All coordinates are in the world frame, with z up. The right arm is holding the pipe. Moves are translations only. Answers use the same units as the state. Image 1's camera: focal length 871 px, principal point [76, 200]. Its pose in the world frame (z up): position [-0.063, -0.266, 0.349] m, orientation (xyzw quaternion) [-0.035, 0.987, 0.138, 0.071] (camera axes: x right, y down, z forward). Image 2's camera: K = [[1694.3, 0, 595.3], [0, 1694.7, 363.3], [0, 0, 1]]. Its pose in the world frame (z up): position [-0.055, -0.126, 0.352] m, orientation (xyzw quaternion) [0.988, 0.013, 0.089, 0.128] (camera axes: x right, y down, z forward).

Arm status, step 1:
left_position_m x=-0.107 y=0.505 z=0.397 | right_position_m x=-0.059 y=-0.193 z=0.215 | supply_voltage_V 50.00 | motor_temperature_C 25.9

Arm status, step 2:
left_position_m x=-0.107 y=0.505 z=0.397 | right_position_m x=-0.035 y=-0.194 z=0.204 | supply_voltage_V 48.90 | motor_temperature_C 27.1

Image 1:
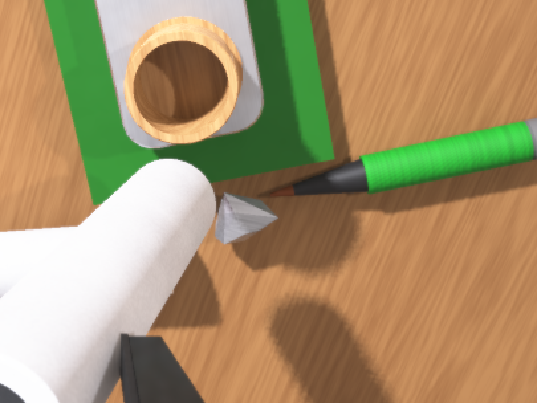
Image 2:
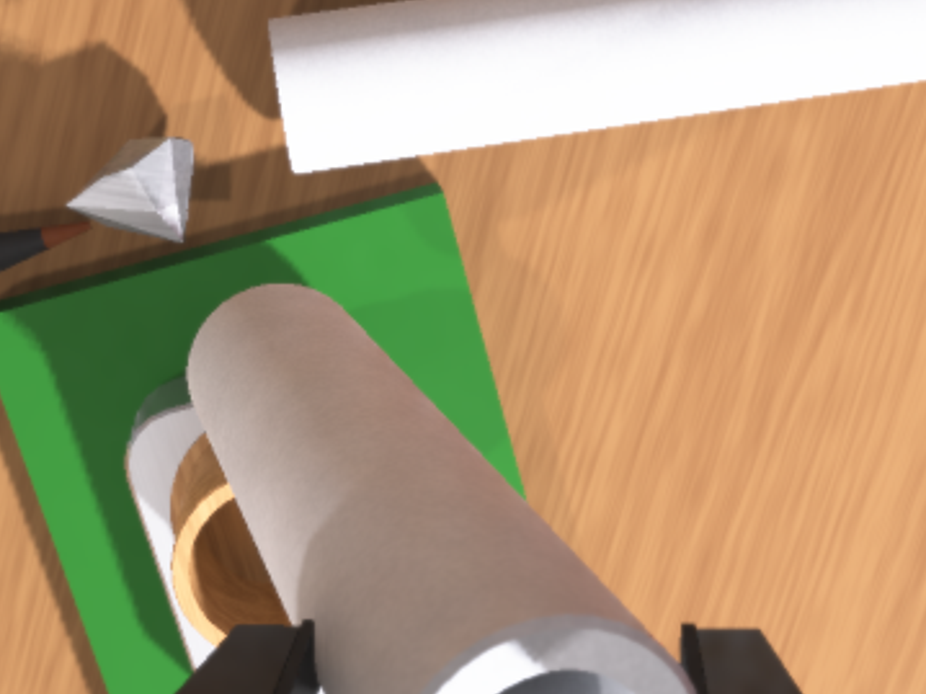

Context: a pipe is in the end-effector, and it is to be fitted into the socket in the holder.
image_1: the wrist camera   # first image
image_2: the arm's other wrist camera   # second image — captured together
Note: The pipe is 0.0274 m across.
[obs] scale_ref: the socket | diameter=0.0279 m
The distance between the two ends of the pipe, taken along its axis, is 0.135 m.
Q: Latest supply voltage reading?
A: 48.90 V
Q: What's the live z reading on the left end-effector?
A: 0.397
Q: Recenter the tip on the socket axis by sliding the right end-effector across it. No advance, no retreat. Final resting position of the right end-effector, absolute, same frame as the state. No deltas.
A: x=-0.035 y=-0.228 z=0.204
